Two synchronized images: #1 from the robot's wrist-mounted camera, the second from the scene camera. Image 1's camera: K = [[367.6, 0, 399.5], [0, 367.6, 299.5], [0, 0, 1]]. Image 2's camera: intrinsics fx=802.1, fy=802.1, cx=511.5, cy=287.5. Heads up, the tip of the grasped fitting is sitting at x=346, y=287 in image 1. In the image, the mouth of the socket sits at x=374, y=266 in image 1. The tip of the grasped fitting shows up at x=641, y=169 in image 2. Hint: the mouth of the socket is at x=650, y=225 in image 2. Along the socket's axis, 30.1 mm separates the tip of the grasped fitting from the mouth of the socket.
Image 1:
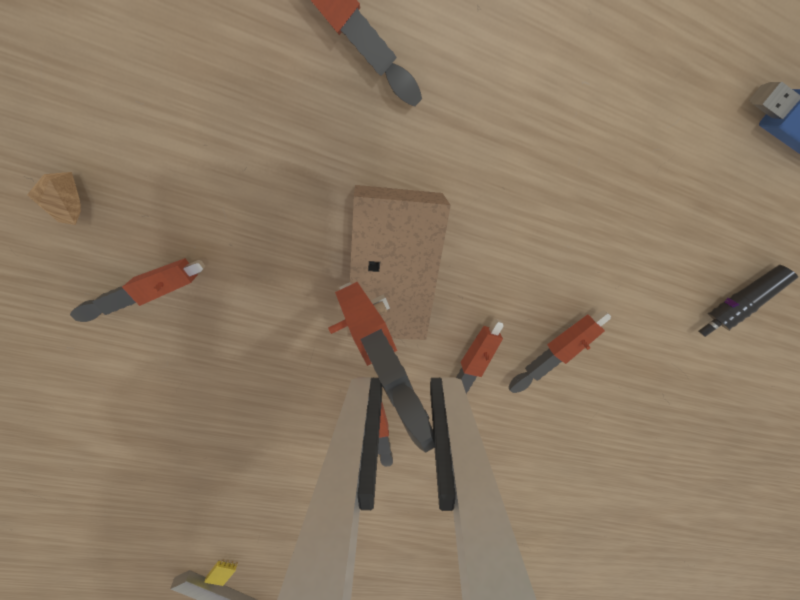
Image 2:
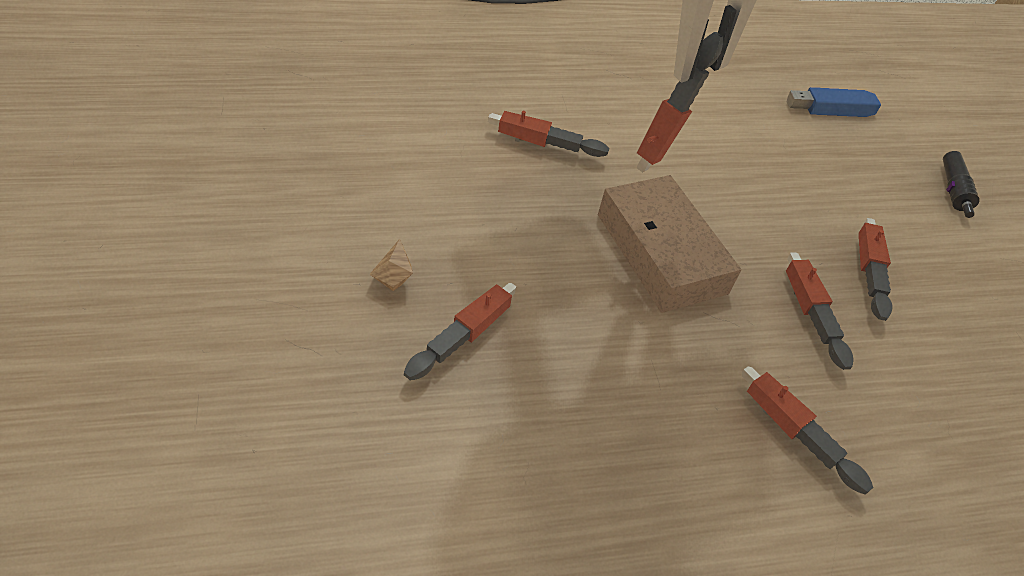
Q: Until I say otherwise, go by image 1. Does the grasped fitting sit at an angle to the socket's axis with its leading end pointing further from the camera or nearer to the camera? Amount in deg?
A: 2° further
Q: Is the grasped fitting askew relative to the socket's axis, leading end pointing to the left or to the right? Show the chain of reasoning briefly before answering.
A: Leading end at x=346, y=287
50 mm back along its center line: x=402, y=394
If it were straight, that would be at x=334, y=407
The difference has a component of 67.6 px to the right
At about 4.89 px/mm, that's 67.6 / 4.89 = 13.8 mm
Its back end leans asin(13.8 / 50) = 16° that way, so its leading end points to the left
So: left
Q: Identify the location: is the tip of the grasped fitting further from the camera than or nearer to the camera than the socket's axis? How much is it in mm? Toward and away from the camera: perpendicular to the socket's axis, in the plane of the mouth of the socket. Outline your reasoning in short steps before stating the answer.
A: Image 1: leading end at x=346, y=287, socket at x=374, y=266
Image 2: leading end at x=641, y=169, socket at x=650, y=225
Let g be the gap along the axis, d the offset away from image 1's camera, and s the offset to the right in image 1
s ≈ -9.6 mm
In image 1 it looks 6.5 mm out along the axis: 0.43 g + 0.9 d + 0.07 s = 6.5
In image 2 it looks 20.7 mm out along the axis: 0.74 g - 0.48 d + 0.48 s = 20.7
Solving: g = 30.1 mm, d = -6.4 mm
So: 6.4 mm nearer
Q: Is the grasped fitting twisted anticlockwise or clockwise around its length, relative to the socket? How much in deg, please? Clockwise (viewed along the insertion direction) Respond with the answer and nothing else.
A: 24° anticlockwise
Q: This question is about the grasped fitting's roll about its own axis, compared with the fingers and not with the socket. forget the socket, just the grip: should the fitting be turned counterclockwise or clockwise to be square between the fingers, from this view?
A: clockwise
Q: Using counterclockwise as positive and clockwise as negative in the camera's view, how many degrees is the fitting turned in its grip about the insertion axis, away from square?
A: +18°
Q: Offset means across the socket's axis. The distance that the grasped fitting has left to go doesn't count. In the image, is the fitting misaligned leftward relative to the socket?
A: Yes
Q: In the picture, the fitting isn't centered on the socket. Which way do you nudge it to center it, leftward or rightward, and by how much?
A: Rightward, 9.6 mm
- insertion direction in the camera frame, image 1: [-0.08, -0.51, 0.86]
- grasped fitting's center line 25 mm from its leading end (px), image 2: x=669, y=120
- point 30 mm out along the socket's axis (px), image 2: x=668, y=175
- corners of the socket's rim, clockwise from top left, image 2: x=644, y=223, x=652, y=221, x=657, y=227, x=648, y=229
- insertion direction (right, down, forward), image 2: [-0.12, 0.64, 0.76]
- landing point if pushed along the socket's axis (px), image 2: x=625, y=220
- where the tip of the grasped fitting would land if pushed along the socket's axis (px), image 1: x=350, y=250
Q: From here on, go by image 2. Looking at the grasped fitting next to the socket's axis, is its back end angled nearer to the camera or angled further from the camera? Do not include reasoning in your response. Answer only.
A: further
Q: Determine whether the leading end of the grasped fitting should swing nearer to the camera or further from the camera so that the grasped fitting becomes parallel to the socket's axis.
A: further
